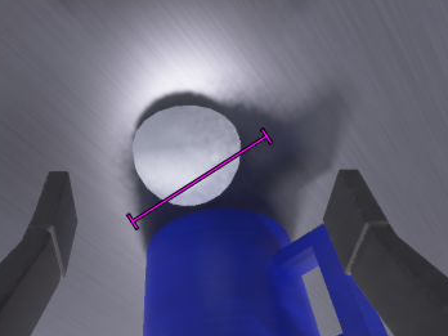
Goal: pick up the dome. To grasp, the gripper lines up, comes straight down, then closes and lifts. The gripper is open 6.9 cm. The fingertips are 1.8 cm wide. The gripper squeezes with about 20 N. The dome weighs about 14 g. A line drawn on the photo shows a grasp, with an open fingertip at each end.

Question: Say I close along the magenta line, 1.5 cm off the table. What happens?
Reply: It slips out of the fingers as they lift.
